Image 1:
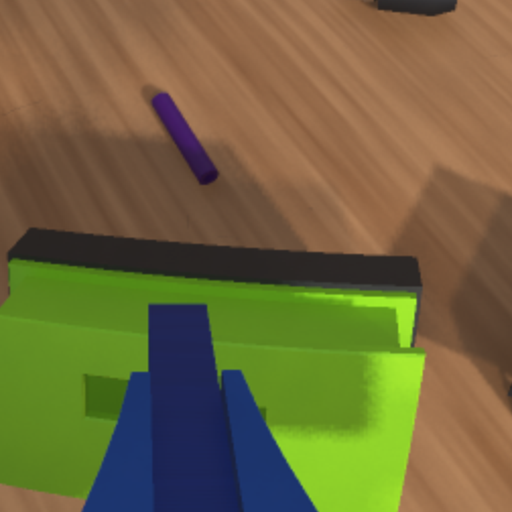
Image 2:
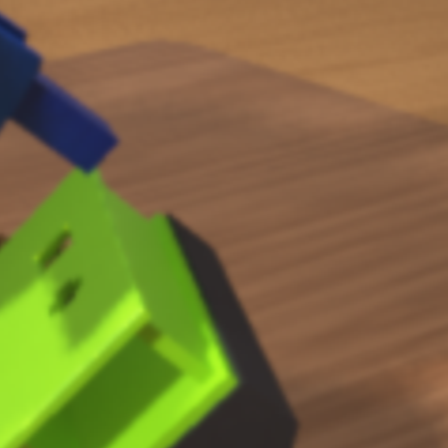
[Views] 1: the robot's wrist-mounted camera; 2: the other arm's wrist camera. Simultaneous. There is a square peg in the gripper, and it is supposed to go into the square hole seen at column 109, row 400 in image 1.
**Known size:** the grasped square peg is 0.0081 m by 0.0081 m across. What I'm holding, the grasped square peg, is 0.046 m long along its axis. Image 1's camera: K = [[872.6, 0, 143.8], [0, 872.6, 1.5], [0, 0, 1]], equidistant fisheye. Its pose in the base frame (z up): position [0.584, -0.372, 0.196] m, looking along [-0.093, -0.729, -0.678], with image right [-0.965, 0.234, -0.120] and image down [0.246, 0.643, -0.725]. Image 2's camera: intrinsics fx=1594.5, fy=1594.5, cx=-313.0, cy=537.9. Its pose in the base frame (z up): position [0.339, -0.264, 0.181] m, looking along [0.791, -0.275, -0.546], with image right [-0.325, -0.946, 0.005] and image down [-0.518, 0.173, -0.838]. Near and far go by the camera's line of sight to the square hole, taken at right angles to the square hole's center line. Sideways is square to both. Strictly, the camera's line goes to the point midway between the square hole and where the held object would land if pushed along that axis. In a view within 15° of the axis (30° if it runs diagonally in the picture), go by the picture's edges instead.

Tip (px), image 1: (177, 327)
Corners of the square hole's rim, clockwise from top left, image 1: (83, 376), (135, 382), (135, 424), (84, 417)
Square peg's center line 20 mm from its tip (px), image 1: (183, 406)
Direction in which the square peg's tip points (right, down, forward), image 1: [-0.01, -0.14, 0.99]
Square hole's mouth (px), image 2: (52, 250)
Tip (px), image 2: (98, 149)
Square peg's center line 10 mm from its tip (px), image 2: (59, 121)
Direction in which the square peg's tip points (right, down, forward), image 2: [0.80, 0.40, 0.44]
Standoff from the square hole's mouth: 11.9 mm
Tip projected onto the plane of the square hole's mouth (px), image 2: (146, 188)
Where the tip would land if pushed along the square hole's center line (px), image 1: (191, 291)
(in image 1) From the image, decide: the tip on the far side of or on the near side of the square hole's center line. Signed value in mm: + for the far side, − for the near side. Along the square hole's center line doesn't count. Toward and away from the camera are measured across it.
-25.6
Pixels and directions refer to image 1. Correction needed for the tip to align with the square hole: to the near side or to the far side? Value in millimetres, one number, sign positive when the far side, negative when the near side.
25.6
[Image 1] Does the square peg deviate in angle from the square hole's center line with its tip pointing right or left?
Left
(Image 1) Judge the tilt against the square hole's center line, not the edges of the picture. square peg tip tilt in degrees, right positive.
-12
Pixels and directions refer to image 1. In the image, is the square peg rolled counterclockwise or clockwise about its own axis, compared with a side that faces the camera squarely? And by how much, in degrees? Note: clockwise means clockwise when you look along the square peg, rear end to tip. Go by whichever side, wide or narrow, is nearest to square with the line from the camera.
5° clockwise
